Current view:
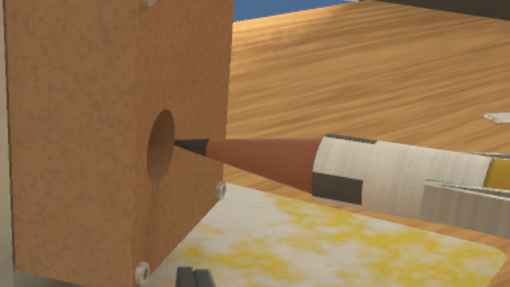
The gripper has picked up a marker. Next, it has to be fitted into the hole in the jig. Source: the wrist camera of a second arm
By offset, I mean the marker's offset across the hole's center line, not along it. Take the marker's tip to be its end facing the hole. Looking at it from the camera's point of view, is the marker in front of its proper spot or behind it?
front

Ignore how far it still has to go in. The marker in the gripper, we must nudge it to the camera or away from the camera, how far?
Away from the camera, 1.8 mm.

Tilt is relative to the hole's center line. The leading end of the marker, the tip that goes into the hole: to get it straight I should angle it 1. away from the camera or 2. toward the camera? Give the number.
2

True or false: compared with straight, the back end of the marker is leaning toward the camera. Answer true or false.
true

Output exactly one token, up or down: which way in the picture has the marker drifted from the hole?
up
